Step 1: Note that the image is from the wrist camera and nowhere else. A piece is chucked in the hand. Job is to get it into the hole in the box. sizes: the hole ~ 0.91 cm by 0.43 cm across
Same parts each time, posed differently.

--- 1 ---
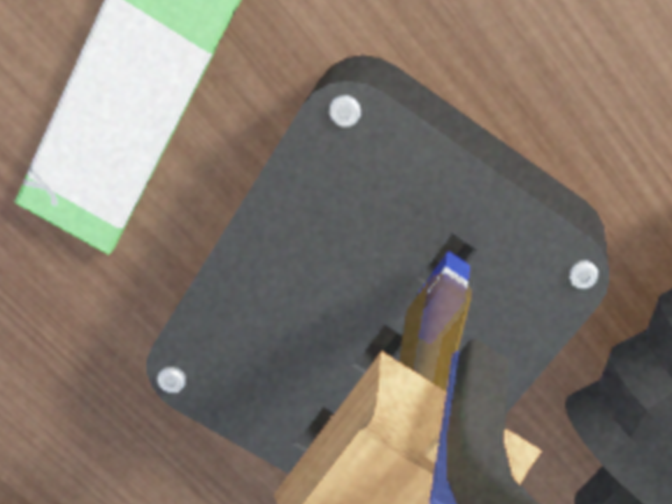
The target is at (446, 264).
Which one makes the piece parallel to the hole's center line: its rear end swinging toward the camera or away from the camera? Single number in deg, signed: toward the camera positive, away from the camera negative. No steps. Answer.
0

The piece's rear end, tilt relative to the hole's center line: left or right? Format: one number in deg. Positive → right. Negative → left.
0

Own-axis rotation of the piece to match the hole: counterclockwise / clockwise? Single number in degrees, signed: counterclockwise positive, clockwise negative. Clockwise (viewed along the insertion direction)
0

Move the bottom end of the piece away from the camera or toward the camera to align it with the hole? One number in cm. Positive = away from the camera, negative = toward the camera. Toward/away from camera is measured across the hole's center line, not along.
0.0
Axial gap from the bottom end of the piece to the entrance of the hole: 0.5 cm

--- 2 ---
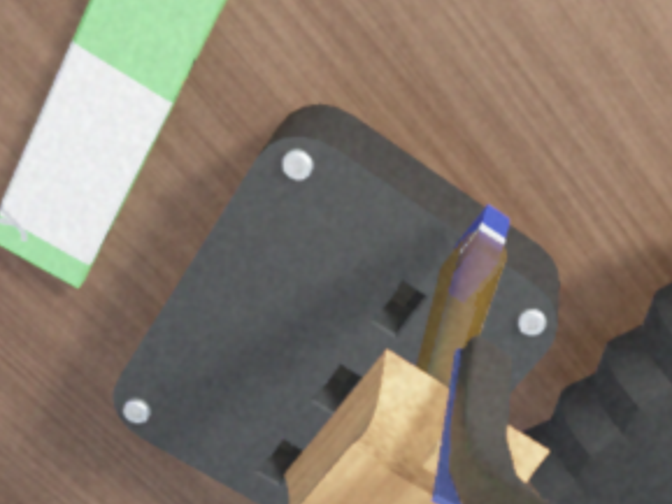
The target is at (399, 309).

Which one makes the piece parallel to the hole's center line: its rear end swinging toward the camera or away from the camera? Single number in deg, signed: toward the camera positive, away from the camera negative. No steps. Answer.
6

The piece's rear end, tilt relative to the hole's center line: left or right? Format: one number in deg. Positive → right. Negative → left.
-3

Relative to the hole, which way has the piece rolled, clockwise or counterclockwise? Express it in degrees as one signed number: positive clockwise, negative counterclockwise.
0

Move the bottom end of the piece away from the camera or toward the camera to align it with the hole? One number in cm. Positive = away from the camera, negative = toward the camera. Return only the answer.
2.0
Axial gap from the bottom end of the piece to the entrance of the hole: 0.6 cm

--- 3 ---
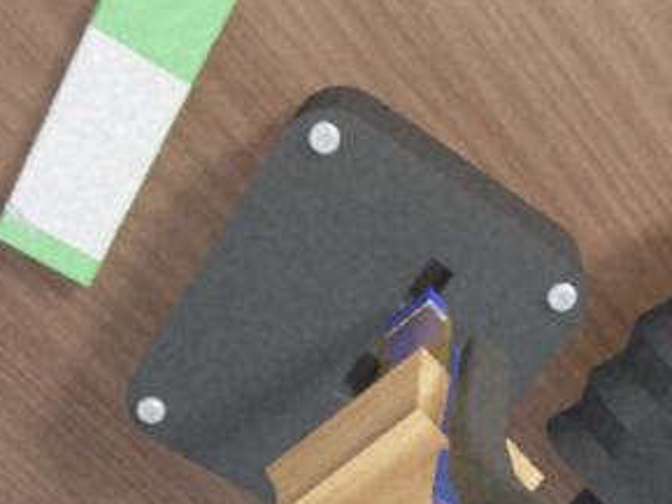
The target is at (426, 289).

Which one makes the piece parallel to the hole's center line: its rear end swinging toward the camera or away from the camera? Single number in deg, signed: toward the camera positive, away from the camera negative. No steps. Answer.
-4

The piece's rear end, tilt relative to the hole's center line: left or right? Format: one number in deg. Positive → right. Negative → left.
2

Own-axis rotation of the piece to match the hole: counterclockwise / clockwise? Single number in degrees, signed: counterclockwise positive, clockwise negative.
16

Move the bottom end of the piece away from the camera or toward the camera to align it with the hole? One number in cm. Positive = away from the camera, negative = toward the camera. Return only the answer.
-0.2
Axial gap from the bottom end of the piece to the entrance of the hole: 0.5 cm

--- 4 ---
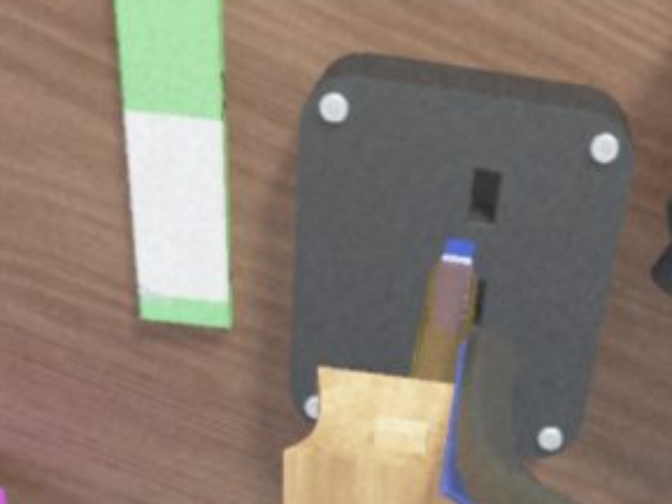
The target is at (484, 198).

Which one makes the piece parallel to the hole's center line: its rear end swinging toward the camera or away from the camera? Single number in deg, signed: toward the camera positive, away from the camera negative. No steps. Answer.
2

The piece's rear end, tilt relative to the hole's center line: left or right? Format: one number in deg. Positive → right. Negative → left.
-2

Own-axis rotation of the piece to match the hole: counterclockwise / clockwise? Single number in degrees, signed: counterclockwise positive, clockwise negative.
-1

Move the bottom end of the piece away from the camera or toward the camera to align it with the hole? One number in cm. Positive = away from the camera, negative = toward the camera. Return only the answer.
-0.3
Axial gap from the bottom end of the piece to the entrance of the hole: 2.1 cm

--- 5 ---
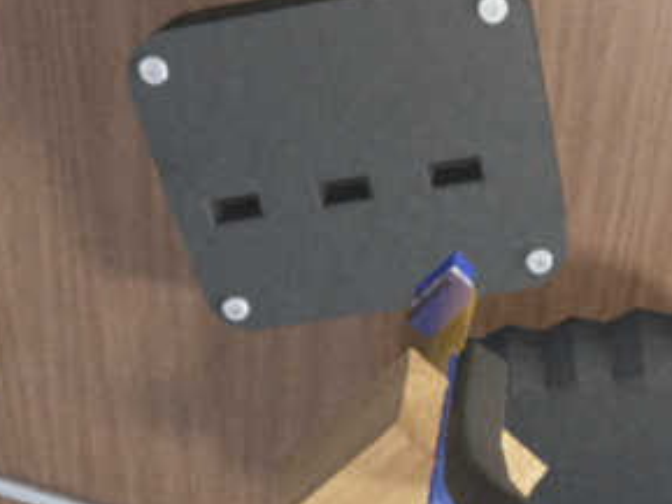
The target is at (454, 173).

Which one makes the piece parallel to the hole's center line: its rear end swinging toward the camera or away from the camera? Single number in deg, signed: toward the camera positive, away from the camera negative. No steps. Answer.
0

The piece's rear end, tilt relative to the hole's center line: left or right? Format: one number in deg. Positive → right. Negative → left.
0

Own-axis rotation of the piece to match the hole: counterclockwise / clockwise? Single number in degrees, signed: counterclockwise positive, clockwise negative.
-34

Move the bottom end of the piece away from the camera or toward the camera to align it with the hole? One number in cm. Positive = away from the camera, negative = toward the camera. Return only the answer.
-0.6
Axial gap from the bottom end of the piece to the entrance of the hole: 2.8 cm

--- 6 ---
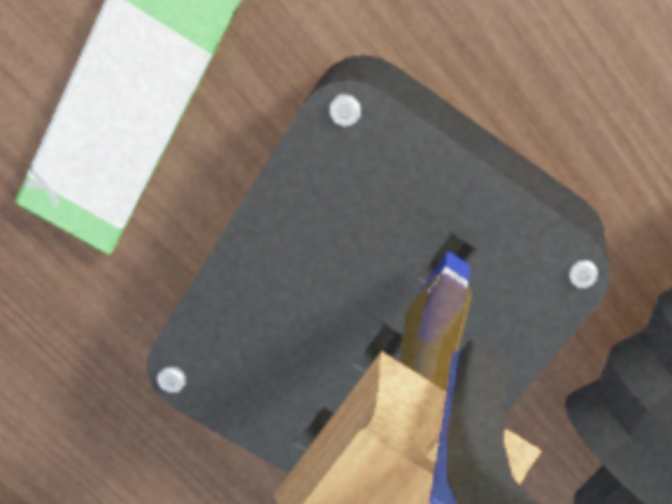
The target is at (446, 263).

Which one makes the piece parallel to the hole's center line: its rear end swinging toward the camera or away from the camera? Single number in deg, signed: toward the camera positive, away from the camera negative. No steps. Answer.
0

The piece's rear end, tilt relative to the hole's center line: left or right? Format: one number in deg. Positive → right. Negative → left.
0

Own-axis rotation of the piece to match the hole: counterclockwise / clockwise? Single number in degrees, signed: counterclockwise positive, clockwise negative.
0

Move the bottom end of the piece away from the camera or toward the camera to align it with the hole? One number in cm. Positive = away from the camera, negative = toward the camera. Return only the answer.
0.0
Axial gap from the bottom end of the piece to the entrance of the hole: 0.6 cm

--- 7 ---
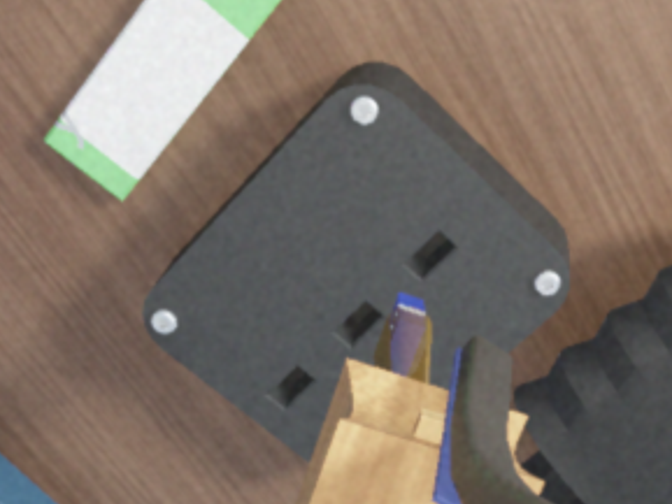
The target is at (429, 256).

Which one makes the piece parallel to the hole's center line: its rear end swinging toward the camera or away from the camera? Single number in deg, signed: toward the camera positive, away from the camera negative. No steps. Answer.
-9

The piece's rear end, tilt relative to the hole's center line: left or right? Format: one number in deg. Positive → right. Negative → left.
5

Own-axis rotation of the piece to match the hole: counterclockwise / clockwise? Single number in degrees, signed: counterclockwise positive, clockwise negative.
-23

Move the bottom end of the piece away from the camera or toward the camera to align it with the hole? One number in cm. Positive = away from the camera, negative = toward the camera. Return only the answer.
0.1
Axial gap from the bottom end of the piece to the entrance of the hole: 2.9 cm

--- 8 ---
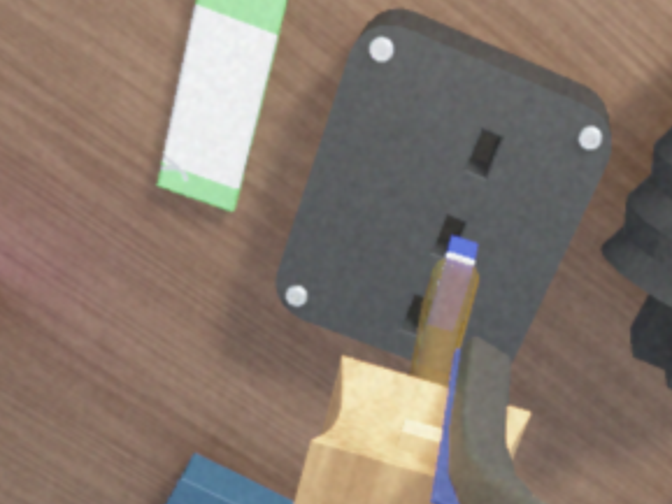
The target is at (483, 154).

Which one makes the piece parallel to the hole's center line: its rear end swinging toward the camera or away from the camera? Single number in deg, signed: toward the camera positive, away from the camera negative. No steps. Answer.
2

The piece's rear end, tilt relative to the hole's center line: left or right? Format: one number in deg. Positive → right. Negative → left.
-1

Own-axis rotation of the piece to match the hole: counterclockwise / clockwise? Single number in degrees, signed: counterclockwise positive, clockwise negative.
-5

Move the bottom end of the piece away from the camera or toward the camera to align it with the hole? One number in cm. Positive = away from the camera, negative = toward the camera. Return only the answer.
0.3
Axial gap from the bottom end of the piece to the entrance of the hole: 6.2 cm
